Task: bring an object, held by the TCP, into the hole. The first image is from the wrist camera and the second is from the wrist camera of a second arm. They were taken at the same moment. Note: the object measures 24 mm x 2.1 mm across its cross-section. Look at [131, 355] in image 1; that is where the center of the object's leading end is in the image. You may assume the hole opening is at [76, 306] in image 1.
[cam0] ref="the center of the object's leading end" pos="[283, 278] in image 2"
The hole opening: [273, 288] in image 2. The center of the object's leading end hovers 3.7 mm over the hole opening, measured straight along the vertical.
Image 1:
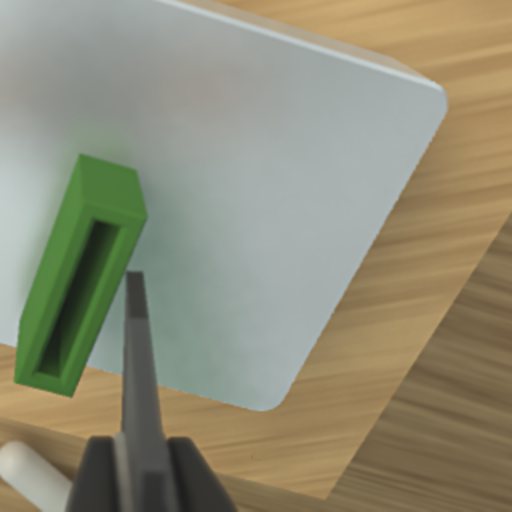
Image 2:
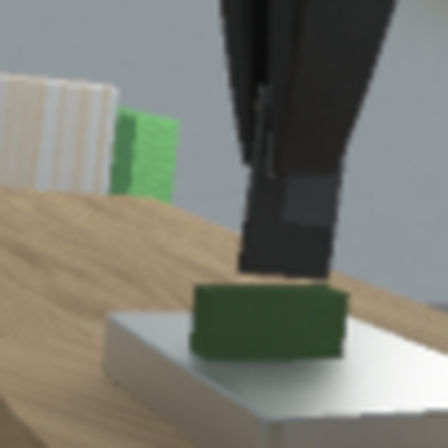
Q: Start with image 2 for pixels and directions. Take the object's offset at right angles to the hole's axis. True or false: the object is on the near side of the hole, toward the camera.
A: True
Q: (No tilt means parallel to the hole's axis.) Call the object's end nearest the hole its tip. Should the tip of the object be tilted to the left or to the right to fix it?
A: The tip should be tilted to the right.
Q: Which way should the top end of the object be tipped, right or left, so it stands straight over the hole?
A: It should be tipped left.
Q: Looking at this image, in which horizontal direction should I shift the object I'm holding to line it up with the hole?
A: To the left.
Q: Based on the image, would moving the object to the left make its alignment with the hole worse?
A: No
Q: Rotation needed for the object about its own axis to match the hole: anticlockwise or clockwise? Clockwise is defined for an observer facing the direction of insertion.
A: Clockwise
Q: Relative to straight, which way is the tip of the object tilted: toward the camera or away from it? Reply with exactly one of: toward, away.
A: toward
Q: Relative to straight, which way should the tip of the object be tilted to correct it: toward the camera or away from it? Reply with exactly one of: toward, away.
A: away
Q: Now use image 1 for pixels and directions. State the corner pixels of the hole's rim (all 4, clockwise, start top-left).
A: [95, 222], [121, 229], [60, 381], [36, 375]
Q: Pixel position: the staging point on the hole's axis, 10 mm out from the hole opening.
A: [78, 359]
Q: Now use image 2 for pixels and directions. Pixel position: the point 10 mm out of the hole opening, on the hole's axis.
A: [278, 239]
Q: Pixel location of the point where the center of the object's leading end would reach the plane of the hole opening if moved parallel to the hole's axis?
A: [281, 296]
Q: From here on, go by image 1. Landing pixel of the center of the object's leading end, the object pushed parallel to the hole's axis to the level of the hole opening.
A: [128, 336]
